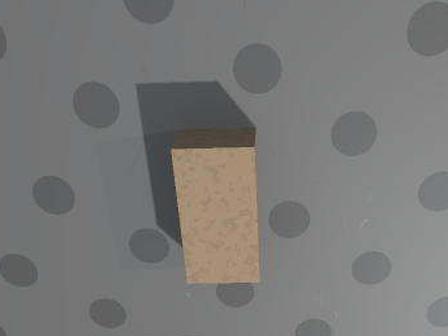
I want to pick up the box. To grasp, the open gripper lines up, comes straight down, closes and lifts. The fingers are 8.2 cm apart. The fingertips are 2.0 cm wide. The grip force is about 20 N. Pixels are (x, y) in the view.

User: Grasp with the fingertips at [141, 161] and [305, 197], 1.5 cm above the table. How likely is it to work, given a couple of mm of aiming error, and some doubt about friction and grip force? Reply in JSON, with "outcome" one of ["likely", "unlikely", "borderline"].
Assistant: {"outcome": "likely"}
